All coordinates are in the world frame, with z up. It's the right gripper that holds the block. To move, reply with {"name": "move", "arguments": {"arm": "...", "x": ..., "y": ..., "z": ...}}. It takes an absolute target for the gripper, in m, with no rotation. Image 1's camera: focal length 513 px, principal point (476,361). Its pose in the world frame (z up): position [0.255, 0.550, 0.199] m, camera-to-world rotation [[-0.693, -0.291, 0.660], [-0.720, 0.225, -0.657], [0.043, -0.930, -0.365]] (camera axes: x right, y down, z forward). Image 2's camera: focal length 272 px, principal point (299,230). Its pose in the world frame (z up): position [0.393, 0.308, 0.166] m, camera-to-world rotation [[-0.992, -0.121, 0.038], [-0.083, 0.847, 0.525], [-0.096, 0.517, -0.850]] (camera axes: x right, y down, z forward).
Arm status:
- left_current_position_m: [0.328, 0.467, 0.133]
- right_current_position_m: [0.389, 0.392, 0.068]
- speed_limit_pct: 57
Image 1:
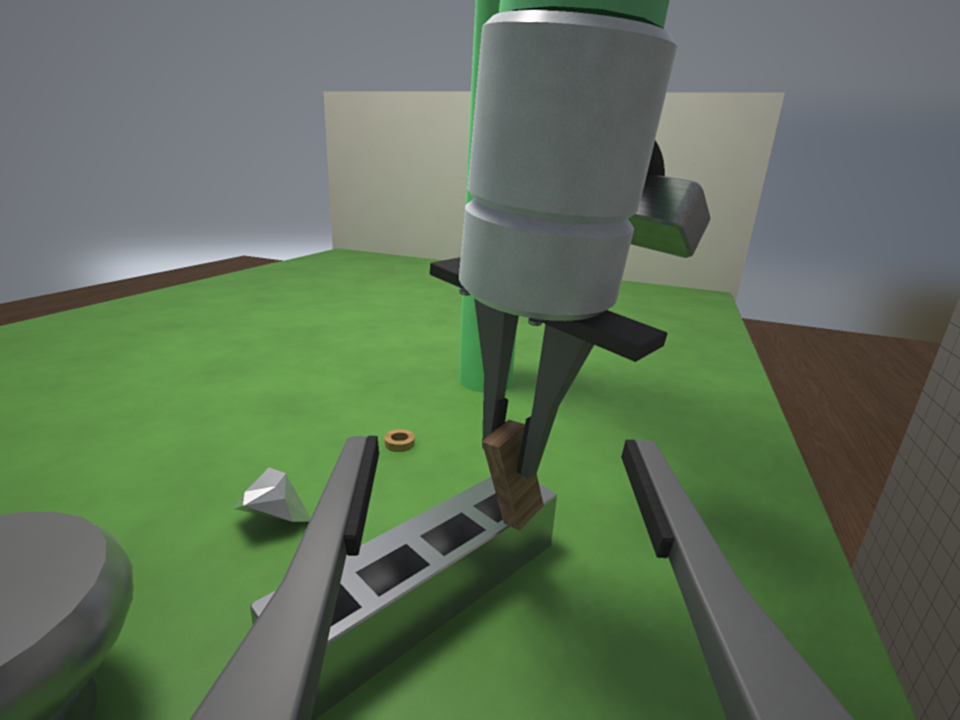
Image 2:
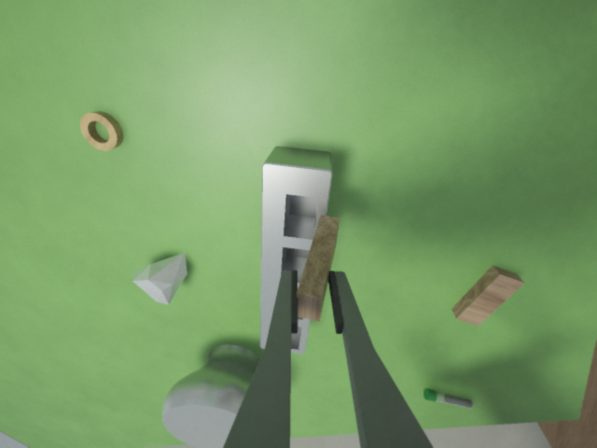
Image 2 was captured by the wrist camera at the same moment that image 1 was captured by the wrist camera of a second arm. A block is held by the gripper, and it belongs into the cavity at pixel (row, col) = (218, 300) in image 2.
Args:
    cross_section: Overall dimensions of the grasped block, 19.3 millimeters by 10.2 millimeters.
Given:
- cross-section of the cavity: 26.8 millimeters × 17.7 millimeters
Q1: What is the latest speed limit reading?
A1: 57%
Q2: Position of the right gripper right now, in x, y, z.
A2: [0.389, 0.392, 0.068]
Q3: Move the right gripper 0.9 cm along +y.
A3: {"name": "move", "arguments": {"arm": "right", "x": 0.389, "y": 0.401, "z": 0.068}}
